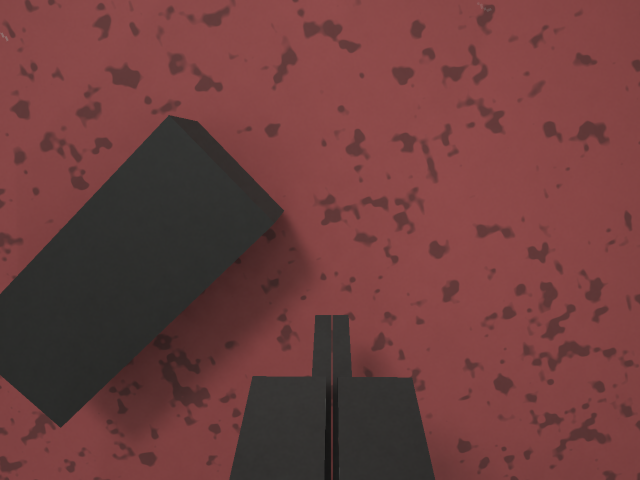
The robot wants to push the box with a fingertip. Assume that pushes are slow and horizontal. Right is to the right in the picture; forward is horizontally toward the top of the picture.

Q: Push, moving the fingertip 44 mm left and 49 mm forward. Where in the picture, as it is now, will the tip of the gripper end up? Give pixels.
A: (148, 154)

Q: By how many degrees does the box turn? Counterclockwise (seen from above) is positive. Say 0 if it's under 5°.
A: 43

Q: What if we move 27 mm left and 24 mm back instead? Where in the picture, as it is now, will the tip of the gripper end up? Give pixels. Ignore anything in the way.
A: (230, 429)

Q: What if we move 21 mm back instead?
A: (331, 420)
